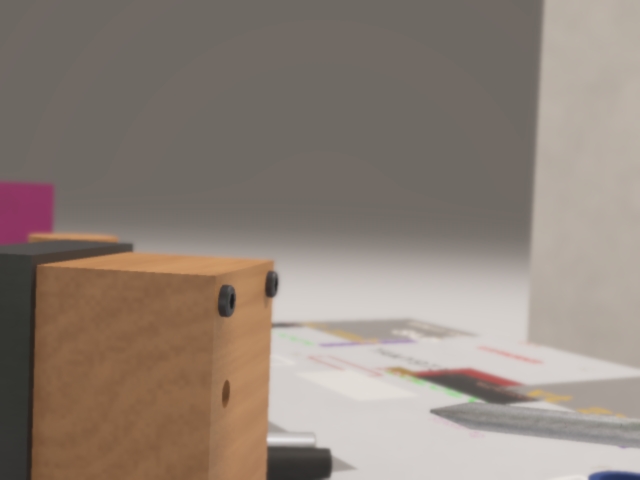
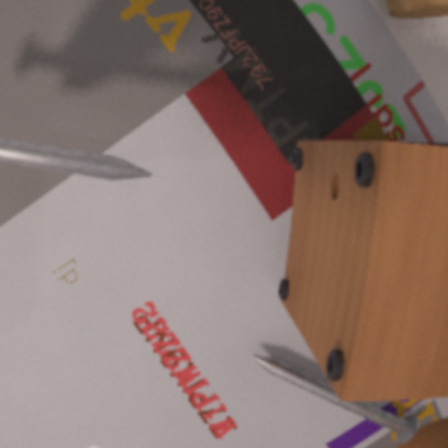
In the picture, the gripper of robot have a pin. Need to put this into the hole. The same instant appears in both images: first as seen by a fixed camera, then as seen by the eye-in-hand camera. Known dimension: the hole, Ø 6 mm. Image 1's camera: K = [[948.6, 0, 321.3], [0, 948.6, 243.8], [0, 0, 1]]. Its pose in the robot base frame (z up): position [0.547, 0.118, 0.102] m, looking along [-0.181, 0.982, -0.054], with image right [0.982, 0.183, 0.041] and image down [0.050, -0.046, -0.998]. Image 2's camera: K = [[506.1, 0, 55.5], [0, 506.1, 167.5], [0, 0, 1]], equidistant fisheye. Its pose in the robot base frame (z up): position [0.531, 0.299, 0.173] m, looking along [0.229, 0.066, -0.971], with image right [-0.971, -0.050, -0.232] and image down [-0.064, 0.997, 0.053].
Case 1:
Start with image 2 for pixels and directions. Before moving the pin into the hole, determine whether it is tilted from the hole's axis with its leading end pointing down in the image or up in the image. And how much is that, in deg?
Down, 6 degrees
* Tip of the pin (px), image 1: (430,410)
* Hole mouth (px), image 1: (225,393)
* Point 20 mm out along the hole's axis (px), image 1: (320,401)
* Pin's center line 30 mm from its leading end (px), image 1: (584,427)
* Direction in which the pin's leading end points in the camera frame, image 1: [-0.96, -0.06, 0.28]
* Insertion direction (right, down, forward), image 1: [-0.98, -0.05, 0.18]
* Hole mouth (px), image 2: (335,187)
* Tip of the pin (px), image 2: (151,174)
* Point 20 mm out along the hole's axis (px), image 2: (251,181)
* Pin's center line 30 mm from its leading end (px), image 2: (23,153)
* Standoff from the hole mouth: 42 mm
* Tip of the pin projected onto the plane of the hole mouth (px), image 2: (335,186)
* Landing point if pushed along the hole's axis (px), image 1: (225,394)
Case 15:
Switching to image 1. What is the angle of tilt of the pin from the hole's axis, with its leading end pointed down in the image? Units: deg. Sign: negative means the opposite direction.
-1
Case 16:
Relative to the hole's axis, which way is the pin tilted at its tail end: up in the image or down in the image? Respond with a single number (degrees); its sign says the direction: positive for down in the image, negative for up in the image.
1
